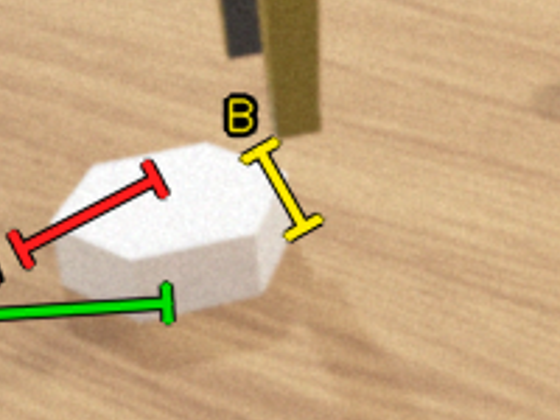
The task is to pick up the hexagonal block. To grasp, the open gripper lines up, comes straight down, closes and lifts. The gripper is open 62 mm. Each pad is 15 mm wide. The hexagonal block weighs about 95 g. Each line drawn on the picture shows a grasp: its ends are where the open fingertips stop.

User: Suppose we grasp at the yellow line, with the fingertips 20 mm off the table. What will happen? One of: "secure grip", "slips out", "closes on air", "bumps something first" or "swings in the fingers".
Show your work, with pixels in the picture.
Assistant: Open fingertips: (260, 150) and (303, 227)
Way in: clear.
The fingers overlap it by 5 mm from their tips.
They meet a corner or a slope.
That's too steep for friction to hold.
Answer: slips out
